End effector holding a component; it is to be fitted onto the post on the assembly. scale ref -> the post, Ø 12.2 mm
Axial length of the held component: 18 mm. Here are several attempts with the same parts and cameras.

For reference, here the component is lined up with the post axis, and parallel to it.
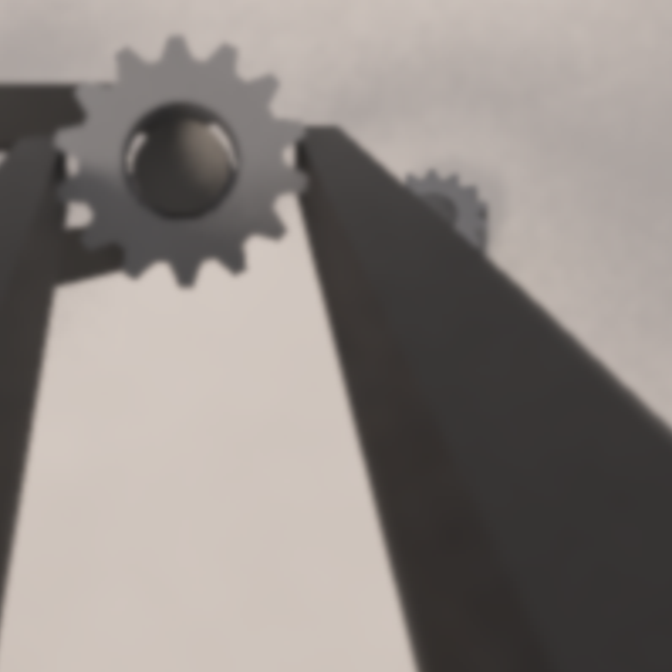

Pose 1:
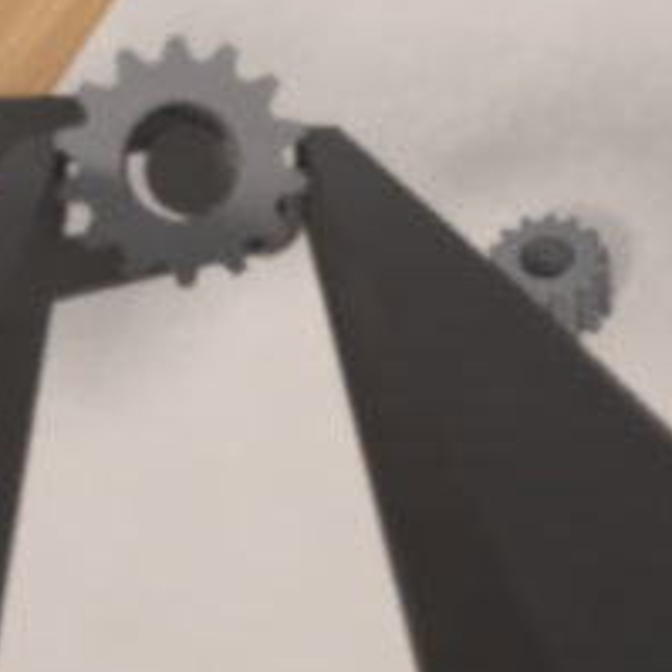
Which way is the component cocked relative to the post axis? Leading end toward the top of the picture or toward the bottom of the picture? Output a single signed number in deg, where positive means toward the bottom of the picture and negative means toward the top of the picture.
-4
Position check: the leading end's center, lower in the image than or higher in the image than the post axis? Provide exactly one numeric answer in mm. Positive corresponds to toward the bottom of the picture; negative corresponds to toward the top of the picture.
0.0
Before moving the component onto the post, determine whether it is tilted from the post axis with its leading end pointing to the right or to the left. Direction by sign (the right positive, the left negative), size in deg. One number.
-10
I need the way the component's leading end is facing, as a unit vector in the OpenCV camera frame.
[-0.01, 0.06, 1.00]
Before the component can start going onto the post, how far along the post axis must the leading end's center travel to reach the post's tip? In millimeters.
Can't tell exactly when looking along the axis: roughly 0 to 14 mm. A side view would help.

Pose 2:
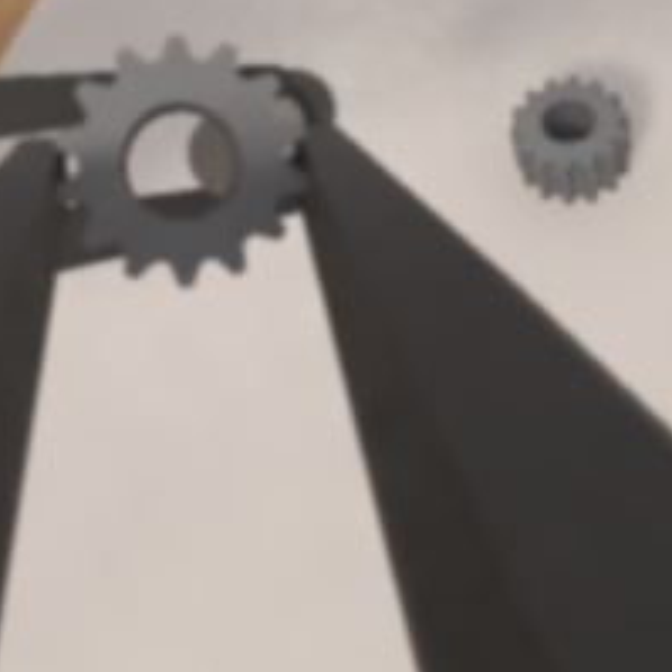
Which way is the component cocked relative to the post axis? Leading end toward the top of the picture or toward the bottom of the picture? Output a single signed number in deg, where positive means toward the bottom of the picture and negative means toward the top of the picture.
8
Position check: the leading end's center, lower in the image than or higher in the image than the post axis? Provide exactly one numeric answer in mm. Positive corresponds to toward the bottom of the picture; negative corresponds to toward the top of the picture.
0.2
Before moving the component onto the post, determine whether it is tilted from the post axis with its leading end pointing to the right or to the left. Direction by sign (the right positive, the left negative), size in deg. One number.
-11
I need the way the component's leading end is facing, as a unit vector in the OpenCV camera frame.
[-0.01, 0.06, 1.00]
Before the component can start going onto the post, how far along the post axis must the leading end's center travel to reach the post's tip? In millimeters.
Can't tell exactly when looking along the axis: roughly 6 to 24 mm. A side view would help.
